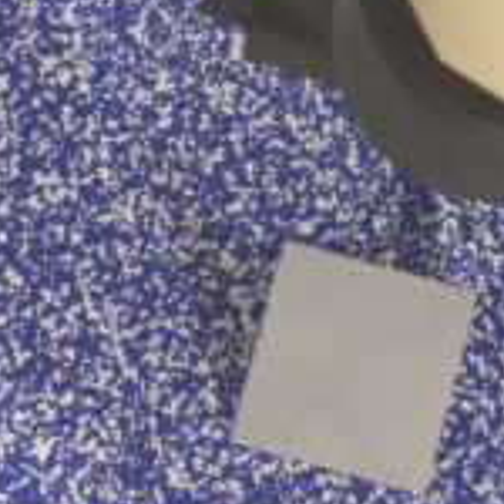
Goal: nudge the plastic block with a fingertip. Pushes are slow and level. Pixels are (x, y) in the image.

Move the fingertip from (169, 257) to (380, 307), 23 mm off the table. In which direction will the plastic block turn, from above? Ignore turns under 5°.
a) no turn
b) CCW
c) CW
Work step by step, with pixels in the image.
In the image, it goes mostly right.
The center of mass is at (348, 370).
The push's line passes above the center of mass.
Pushing right, above the center of mass, turns it clockwise.
Answer: c
